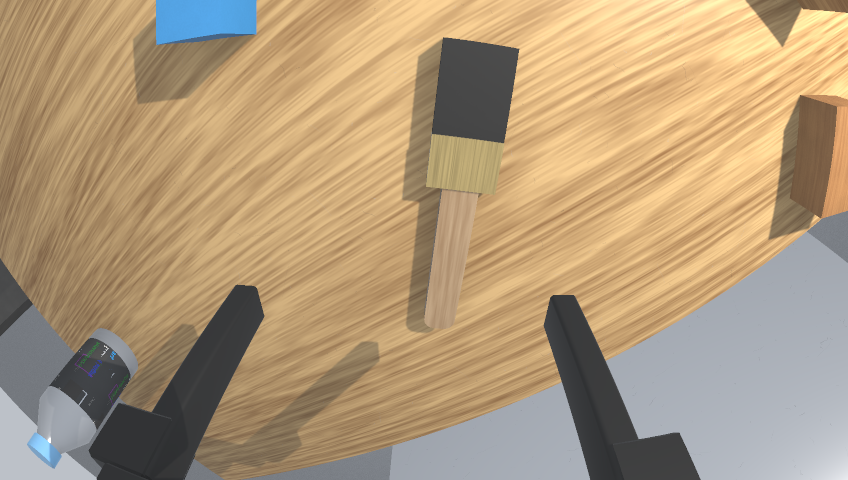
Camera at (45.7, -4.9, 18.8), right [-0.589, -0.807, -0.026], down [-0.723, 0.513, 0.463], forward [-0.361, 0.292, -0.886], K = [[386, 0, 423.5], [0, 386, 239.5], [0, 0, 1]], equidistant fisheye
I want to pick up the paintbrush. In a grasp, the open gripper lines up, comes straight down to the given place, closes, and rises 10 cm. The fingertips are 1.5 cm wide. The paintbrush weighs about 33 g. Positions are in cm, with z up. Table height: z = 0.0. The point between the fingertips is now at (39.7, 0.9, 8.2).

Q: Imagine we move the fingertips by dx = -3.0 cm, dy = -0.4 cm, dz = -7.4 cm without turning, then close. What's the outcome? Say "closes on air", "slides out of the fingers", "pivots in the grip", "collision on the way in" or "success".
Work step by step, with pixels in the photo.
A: Open fingertips: (355, 254) and (543, 258)
Their height above the table: 0.8 cm
Way in: clear.
The fingers overlap it by 0.4 cm from their tips.
Width at the pads: 1.8 cm
Once gripped, the pads press on it head-on.
Weight: about 33 g
Center of mass: (460, 183), 4.2 cm horizontally from the middle of where it's gripped
The pads can hold that.
Answer: success
